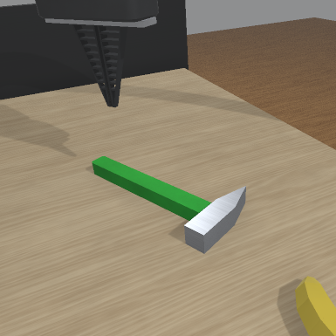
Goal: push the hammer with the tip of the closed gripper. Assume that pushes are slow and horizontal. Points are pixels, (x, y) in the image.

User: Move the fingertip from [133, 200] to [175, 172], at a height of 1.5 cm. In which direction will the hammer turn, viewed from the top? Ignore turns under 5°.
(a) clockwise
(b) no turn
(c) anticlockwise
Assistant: a
